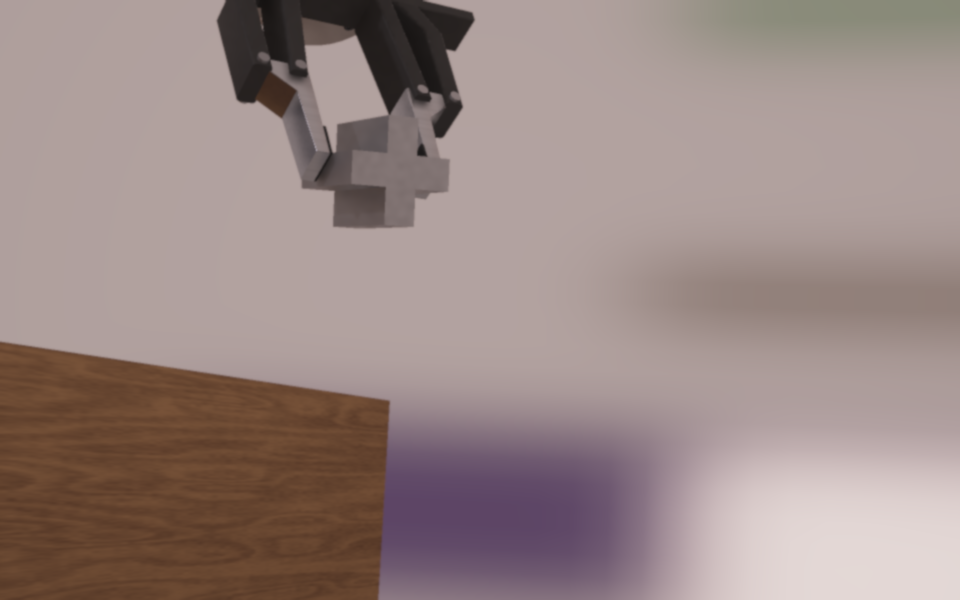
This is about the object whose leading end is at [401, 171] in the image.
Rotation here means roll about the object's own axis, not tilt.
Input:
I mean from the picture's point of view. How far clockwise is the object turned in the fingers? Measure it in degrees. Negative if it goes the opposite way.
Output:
-4.0
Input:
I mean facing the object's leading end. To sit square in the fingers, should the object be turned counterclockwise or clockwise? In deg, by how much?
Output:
clockwise, 4.0 degrees
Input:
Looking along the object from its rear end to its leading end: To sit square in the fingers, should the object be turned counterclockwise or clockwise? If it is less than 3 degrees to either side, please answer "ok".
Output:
counterclockwise
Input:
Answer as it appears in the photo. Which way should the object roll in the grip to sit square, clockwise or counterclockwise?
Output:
clockwise
